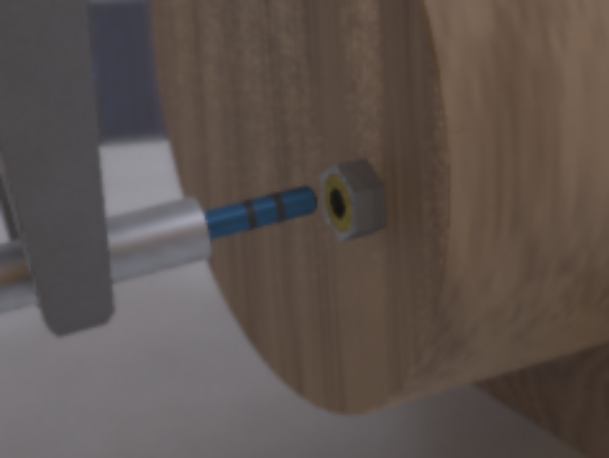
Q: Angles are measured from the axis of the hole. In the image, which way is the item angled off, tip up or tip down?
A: Tip up
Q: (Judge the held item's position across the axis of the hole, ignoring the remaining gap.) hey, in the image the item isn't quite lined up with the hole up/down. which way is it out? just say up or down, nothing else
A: up
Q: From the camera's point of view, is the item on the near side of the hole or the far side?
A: The far side.
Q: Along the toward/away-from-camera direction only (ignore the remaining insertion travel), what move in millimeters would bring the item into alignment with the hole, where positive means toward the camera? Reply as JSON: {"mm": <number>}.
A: {"mm": 2}
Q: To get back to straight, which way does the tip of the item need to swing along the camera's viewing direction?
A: Away from the camera
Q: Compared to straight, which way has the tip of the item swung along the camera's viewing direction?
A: Toward the camera
